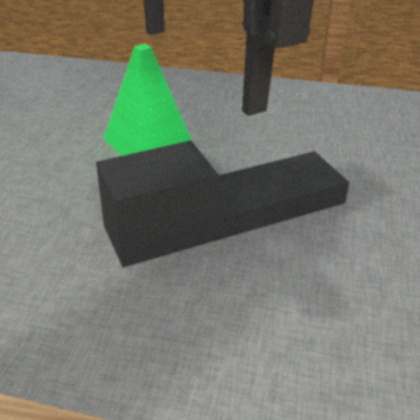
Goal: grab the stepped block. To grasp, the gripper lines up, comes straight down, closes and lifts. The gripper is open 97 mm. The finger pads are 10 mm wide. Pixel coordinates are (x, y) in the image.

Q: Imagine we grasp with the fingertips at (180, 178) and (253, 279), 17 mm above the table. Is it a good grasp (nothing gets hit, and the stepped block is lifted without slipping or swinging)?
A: Yes
